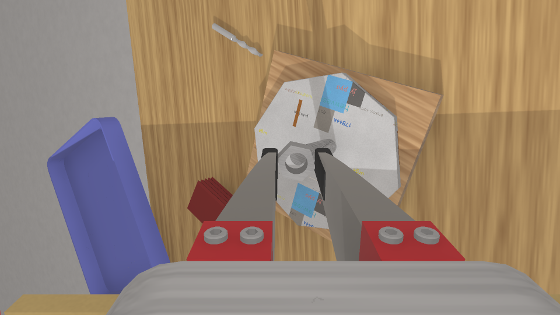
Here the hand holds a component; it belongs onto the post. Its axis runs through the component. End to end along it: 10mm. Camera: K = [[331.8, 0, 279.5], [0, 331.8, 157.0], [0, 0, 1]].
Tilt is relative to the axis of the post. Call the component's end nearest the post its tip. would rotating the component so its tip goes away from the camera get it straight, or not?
no
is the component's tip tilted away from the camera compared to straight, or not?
yes
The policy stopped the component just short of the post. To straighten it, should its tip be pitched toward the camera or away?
Its tip should be pitched toward the camera.
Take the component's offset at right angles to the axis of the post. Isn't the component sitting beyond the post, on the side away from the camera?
No
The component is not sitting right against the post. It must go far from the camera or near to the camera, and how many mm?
Far from the camera, by 1.9 mm.
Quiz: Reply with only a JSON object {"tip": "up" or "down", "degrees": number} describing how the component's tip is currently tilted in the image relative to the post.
{"tip": "up", "degrees": 17}
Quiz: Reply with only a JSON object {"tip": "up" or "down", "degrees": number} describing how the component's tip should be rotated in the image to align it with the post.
{"tip": "down", "degrees": 17}
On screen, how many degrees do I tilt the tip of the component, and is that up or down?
17°, down
